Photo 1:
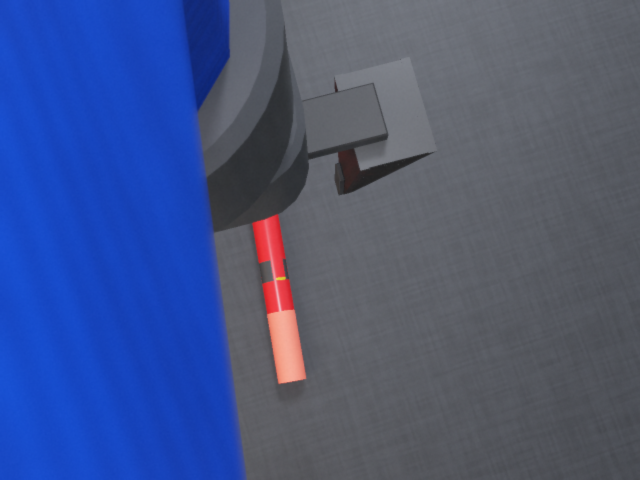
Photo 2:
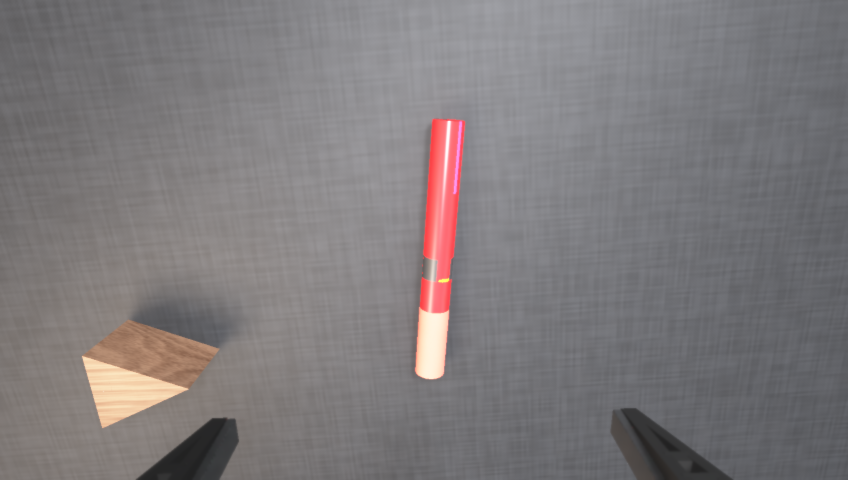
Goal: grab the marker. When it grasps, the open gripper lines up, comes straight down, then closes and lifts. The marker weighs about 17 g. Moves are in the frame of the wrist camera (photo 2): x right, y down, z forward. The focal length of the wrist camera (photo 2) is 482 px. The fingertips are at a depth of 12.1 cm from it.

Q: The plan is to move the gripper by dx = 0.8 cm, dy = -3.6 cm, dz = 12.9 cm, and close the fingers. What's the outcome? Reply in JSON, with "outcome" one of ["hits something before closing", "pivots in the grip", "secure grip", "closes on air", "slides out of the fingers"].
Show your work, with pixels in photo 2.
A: Open fingertips: (349, 262) and (529, 258)
Their height above the table: 1.4 cm
Way in: clear.
The fingers overlap it by 0.2 cm from their tips.
They meet a corner or a slope.
That's too steep for friction to hold.
Answer: {"outcome": "slides out of the fingers"}

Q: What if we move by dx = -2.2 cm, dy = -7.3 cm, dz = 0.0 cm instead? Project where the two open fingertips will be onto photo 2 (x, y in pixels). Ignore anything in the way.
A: (151, 138) and (525, 131)

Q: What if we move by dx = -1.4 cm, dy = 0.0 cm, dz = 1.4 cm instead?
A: (207, 409) and (541, 401)

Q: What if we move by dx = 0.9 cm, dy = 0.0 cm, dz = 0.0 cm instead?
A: (275, 429) and (647, 420)

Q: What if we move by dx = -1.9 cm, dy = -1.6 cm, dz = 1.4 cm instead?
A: (188, 353) and (522, 345)
